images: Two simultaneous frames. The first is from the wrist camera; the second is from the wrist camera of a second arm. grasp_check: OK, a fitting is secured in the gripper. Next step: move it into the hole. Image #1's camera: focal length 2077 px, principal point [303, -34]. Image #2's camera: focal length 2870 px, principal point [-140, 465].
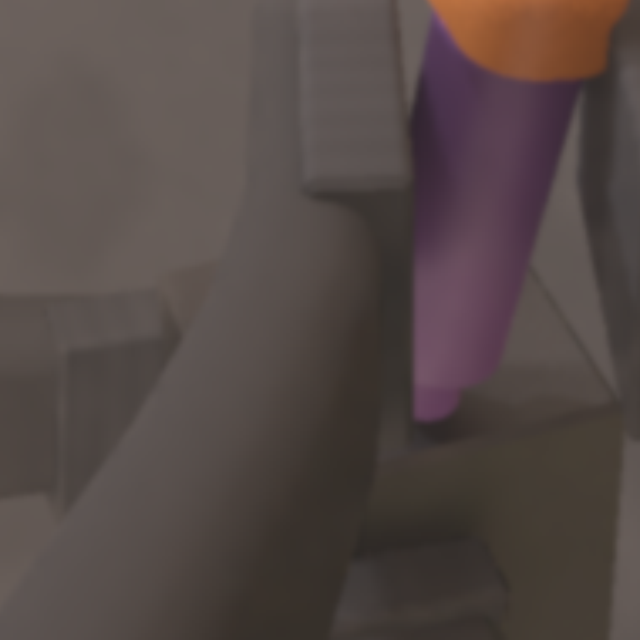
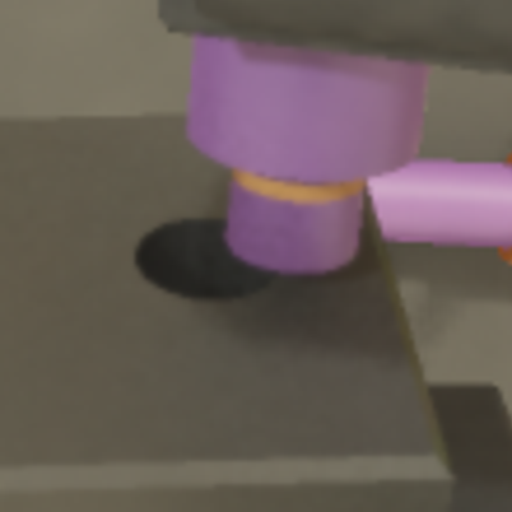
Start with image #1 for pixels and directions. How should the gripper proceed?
Tilt the fitting's back end 11° left, pivoting on its leading end. Move the fitting 3.4 mm to the far side. Then guide it straight in.
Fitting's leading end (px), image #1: [418, 393]
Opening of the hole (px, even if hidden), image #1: [417, 371]
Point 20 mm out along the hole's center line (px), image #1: [418, 136]
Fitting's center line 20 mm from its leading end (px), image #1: [480, 154]
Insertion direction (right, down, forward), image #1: [0.03, 0.85, 0.53]
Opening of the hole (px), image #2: [207, 258]
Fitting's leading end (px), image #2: [291, 247]
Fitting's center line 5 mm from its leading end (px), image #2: [303, 133]
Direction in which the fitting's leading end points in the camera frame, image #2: [-0.03, 0.88, 0.47]
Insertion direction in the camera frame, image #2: [0.02, 0.78, 0.62]
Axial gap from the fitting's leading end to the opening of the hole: 1.2 mm
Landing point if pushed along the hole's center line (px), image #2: [288, 271]
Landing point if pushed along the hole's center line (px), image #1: [418, 406]
